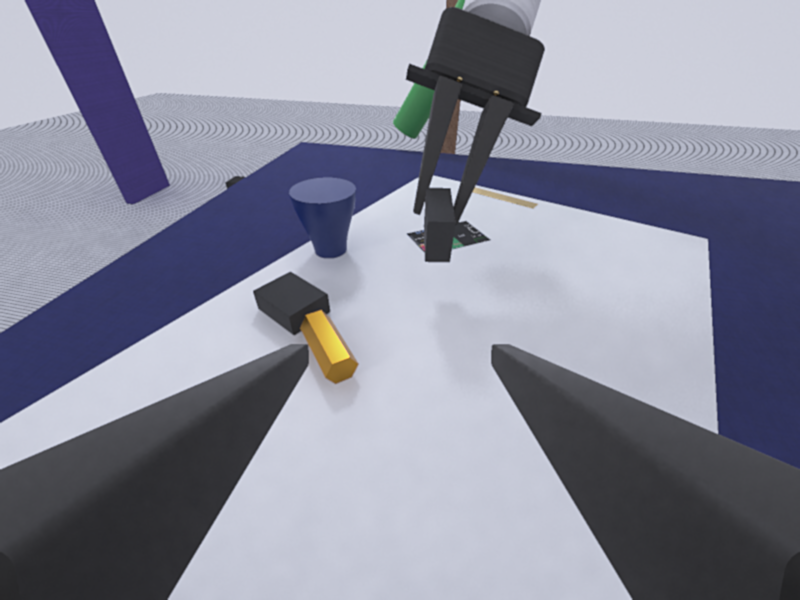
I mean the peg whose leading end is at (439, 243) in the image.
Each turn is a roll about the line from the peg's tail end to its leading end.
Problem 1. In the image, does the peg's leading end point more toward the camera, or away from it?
Toward
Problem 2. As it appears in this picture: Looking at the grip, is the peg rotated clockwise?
No
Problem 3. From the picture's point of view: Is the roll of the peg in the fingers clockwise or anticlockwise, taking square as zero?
Anticlockwise
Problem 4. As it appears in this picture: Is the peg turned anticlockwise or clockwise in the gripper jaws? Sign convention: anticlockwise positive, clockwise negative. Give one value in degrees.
15
